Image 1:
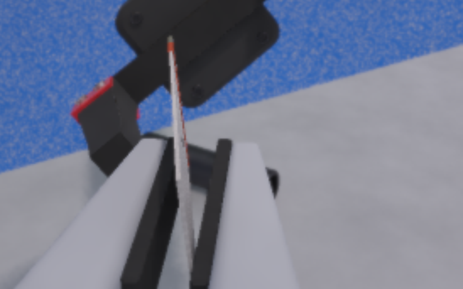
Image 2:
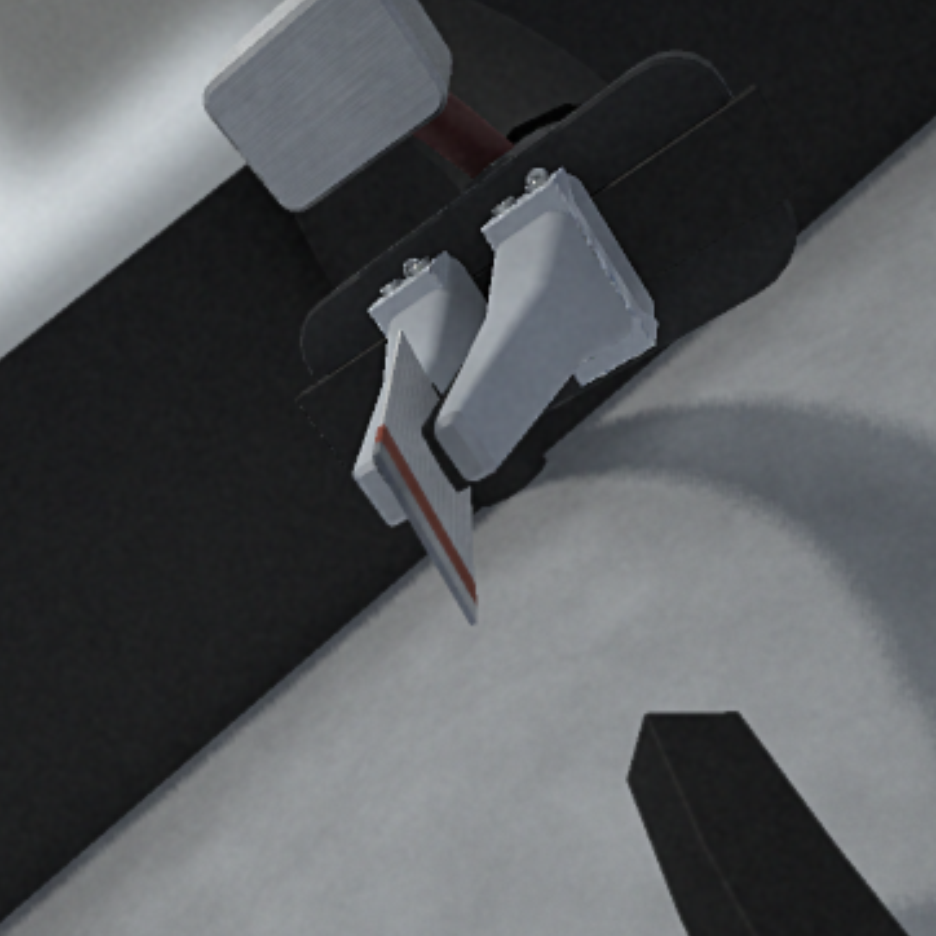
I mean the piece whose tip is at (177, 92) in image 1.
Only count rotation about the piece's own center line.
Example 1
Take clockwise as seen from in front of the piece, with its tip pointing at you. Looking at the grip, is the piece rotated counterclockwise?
no
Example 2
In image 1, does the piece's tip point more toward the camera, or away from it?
away
